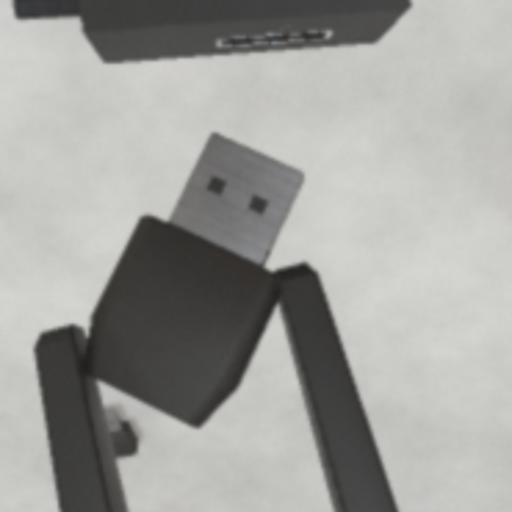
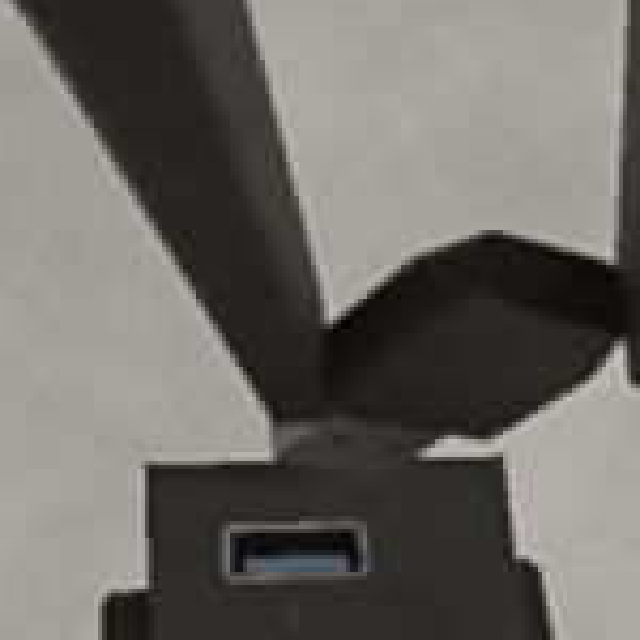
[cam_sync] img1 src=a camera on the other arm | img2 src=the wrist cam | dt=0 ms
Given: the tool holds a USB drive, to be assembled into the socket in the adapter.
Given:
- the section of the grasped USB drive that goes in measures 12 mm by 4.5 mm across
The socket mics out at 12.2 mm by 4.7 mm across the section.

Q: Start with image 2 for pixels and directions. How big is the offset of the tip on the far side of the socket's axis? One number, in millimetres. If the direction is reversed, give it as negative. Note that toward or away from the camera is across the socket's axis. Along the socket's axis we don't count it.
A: 3.2

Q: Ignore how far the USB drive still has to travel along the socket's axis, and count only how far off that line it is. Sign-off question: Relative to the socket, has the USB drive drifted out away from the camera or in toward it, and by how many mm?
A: Out away from the camera, 3.2 mm

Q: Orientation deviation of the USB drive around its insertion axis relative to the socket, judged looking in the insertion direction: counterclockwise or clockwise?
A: counterclockwise

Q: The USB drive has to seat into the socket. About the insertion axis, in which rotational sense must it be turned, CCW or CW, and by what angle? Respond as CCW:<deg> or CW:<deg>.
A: CW:6

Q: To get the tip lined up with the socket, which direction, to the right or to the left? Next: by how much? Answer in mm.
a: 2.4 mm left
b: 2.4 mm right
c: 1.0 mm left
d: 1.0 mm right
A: a

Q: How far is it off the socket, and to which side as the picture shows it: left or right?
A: 2.4 mm to the right

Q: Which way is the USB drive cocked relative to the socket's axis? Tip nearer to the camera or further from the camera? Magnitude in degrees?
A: further, 5 degrees

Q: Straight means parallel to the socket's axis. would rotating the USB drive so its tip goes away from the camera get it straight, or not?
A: no

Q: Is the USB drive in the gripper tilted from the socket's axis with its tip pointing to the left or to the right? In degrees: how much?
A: left, 31 degrees

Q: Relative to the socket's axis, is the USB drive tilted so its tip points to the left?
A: yes

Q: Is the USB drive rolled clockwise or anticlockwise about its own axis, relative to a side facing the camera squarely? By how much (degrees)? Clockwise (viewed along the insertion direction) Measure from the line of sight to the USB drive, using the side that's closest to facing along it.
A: clockwise, 35 degrees

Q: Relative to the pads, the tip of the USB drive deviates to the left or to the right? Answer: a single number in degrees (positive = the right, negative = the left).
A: -40
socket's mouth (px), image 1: (273, 38)
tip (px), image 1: (258, 155)
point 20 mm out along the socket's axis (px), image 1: (288, 211)
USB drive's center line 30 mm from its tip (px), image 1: (145, 392)
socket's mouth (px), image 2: (296, 551)
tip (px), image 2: (327, 444)
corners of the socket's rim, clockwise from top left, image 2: (228, 530), (359, 527), (363, 571), (230, 576)
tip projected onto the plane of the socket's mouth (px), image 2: (322, 522)
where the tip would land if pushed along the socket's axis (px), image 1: (249, 44)

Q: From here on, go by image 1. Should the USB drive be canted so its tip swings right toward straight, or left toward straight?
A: Left

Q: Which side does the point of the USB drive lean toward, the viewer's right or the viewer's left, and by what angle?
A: The viewer's right, 30°
